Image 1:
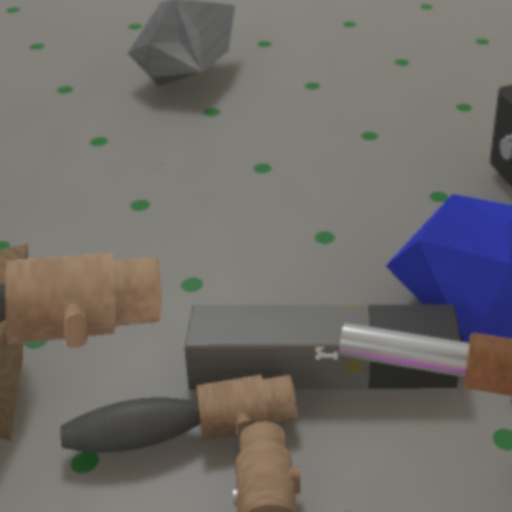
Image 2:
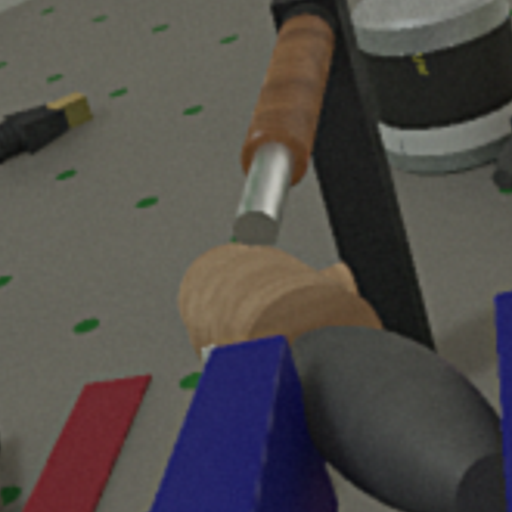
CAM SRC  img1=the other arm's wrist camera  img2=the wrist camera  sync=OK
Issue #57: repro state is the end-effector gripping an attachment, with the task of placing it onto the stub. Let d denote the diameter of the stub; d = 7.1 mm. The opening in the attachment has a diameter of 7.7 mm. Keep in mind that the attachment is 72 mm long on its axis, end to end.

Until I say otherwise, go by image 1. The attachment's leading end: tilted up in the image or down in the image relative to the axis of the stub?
up

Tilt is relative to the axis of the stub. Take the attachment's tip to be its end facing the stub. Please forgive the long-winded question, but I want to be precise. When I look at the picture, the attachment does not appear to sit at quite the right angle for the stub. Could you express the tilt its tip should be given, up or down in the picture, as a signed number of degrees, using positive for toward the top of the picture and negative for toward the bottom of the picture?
-14°

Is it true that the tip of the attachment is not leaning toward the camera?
Yes

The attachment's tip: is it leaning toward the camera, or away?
away

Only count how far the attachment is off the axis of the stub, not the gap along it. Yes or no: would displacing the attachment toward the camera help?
No

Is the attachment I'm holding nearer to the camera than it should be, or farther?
It's nearer than it should be.

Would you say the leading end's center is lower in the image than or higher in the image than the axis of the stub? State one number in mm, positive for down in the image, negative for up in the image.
-4.0

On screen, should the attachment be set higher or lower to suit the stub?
lower
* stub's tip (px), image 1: (342, 339)
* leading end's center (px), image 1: (158, 289)
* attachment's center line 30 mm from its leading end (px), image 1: (9, 301)
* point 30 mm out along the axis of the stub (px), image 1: (211, 317)
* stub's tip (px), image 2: (255, 231)
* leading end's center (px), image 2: (230, 296)
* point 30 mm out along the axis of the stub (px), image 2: (231, 327)
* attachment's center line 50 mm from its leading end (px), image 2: (387, 413)
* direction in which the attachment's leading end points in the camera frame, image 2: [-0.42, -0.20, 0.88]
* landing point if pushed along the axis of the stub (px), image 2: (264, 169)
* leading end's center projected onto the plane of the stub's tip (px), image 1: (339, 319)

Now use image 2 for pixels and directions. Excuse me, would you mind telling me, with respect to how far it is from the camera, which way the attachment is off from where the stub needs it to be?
Too near the camera
